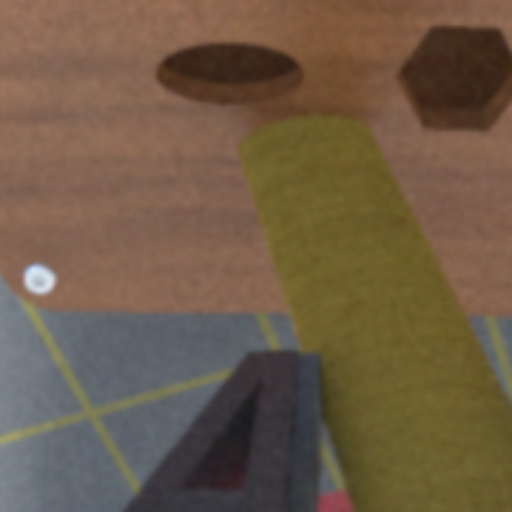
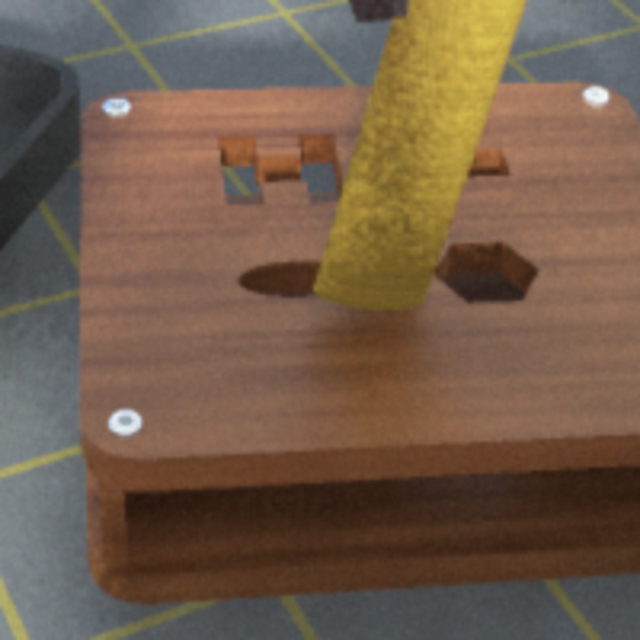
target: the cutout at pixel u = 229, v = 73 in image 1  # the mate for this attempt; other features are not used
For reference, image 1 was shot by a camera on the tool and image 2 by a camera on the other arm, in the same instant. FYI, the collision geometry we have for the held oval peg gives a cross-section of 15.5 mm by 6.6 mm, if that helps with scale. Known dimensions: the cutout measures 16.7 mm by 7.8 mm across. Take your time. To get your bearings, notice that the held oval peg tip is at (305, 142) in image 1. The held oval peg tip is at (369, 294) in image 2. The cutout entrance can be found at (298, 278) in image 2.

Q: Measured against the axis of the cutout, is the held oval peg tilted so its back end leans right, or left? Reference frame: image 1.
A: right
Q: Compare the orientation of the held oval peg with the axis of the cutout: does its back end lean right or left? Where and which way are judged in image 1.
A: right
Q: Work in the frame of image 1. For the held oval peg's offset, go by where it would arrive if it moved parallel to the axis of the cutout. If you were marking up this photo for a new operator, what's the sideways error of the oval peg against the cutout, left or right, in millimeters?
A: Right, 9 mm
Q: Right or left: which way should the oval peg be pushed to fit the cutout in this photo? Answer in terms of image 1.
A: It should be pushed to the left.
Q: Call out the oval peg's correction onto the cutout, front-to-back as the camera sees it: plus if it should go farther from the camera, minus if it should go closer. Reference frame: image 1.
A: -7 mm
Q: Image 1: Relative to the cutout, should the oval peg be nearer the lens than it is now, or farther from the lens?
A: Nearer
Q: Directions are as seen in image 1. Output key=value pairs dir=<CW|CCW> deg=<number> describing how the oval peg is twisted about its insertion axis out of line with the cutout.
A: dir=CCW deg=3.6
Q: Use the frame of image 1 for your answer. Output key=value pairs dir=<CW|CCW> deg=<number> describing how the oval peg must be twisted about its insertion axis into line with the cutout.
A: dir=CW deg=3.6
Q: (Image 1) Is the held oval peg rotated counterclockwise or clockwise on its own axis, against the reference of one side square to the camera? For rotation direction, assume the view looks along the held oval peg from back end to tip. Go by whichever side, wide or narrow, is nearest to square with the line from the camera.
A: clockwise
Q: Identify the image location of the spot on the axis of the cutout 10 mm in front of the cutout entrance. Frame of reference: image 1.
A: (224, 113)
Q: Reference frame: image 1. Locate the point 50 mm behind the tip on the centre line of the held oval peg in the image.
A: (423, 426)
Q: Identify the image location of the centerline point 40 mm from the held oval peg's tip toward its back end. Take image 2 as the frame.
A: (450, 37)
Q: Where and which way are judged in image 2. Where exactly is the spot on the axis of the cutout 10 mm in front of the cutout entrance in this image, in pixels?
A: (301, 220)
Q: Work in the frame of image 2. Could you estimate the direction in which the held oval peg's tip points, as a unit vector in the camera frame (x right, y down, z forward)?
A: [-0.24, 0.79, 0.56]
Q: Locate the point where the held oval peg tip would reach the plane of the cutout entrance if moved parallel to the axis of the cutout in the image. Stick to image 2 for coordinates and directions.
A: (368, 309)
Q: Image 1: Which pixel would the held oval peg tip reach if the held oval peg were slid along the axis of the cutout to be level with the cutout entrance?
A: (305, 131)
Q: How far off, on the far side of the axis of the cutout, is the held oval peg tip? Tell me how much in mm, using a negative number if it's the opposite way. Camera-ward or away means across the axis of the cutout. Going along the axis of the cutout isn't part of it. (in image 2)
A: -6
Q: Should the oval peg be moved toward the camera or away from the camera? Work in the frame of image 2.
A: away from the camera
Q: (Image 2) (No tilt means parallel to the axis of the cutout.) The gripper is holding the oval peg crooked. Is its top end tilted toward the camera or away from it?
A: away
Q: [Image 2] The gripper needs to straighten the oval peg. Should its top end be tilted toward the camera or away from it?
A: toward
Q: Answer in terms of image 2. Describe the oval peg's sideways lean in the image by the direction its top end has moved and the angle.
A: Right, 10.5°
